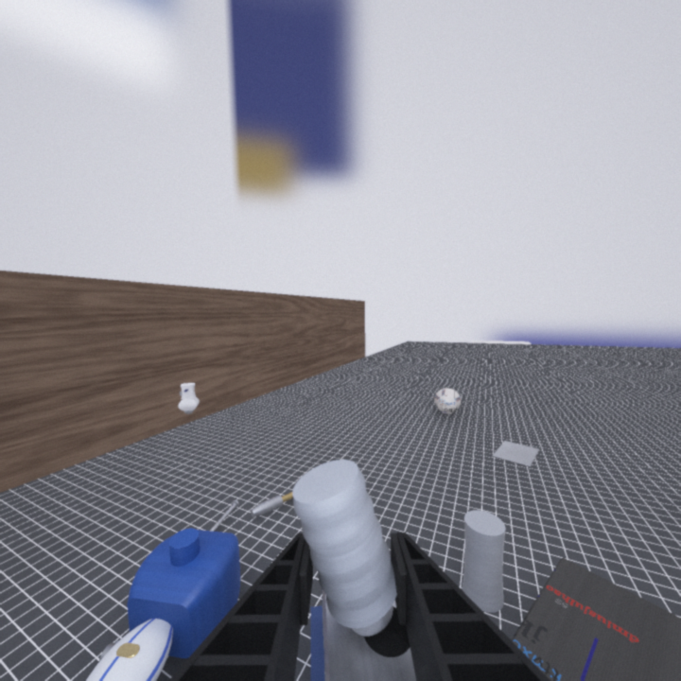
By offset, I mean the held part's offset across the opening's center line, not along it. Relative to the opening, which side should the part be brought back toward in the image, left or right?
Right
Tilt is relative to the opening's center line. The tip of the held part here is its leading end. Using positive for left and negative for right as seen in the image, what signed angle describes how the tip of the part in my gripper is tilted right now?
-18°
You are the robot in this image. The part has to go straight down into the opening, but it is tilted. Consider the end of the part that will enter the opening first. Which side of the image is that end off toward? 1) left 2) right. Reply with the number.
2
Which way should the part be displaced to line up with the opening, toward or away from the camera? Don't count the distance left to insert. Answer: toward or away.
toward
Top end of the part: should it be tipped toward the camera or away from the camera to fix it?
toward
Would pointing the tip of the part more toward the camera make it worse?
Yes
